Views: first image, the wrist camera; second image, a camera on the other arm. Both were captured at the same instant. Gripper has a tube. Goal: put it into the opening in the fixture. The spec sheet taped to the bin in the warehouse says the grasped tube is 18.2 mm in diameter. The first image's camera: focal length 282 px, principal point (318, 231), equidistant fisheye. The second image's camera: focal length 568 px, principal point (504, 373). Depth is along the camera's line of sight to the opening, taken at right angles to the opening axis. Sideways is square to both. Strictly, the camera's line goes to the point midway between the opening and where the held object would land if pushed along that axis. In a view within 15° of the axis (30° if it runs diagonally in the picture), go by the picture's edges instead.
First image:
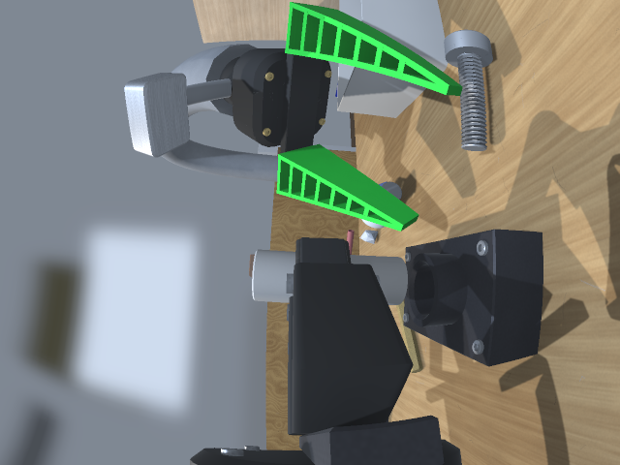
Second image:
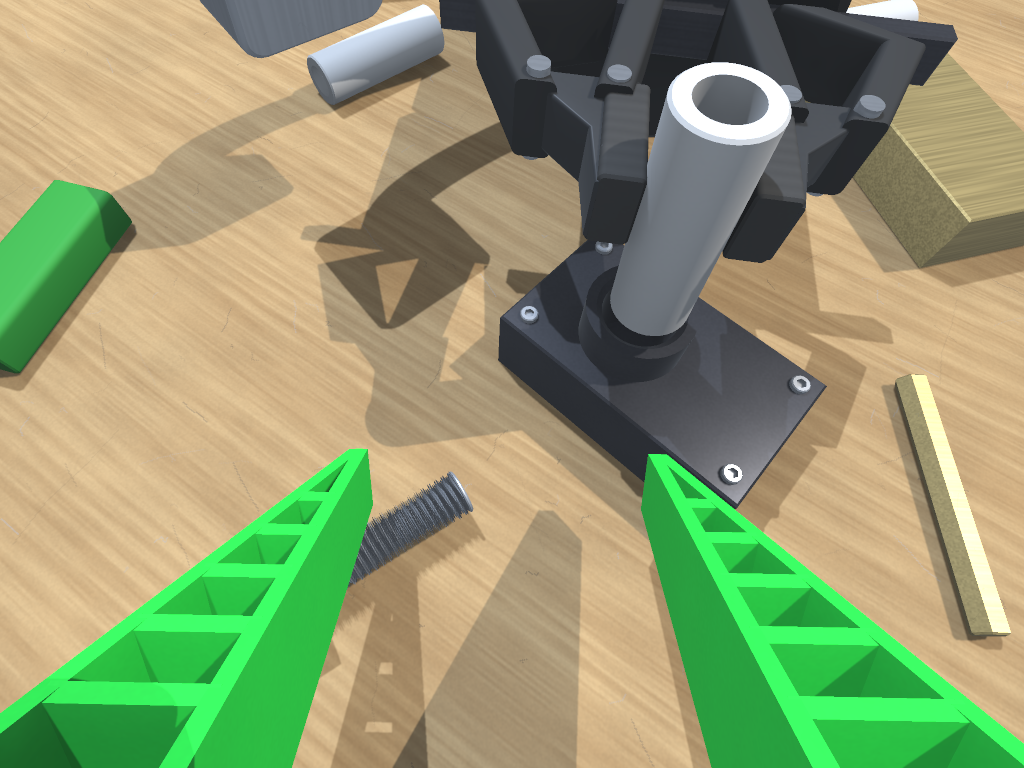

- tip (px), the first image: (397, 281)
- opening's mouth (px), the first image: (420, 290)
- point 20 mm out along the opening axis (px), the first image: (370, 290)
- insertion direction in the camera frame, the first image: [1.00, 0.04, 0.08]
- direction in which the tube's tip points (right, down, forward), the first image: [0.99, 0.06, 0.10]
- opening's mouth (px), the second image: (642, 308)
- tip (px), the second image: (649, 302)
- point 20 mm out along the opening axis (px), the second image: (665, 257)
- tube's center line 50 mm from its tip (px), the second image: (724, 113)
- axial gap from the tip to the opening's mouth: 8.7 mm
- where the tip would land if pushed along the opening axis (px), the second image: (640, 322)
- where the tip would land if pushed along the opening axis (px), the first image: (418, 280)
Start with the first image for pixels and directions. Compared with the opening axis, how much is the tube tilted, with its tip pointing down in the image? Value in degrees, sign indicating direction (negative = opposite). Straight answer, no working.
1.0
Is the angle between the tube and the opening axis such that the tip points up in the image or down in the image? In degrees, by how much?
down, 1.0°
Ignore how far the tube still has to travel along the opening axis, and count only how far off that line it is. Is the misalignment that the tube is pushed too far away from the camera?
Yes
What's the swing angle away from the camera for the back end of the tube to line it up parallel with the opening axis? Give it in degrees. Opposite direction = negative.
1.6
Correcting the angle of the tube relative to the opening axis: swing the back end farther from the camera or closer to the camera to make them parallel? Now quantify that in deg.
farther, 1.6°
